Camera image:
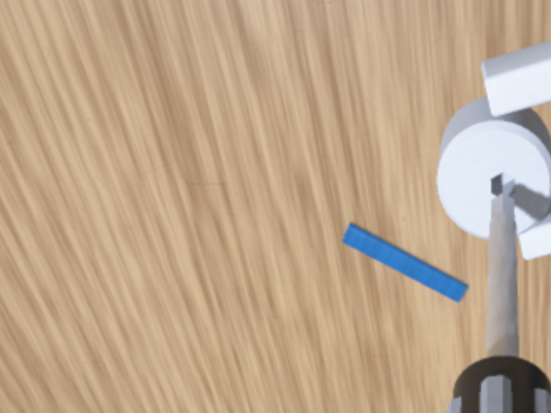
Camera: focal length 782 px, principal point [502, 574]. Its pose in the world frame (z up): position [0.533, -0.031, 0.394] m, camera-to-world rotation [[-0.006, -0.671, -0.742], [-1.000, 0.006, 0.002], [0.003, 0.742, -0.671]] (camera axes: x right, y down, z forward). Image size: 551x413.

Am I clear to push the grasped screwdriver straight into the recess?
Yes. It's lined up and straight, so slide it straight in.
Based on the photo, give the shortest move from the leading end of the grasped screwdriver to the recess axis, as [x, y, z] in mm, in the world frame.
[0.0, 0.0, 0.0]
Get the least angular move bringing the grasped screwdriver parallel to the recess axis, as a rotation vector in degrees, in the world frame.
[0, 0, 0]
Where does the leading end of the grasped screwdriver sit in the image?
[502, 205]
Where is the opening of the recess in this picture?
[502, 186]
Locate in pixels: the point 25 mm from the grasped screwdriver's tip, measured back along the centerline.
[502, 261]
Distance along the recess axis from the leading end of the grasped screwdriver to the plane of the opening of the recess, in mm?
9.8 mm
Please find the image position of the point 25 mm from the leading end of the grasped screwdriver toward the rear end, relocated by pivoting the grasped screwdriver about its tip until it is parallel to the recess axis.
[502, 261]
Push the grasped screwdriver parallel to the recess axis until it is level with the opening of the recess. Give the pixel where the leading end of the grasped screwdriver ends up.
[502, 186]
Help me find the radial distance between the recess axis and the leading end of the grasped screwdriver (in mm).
0.0
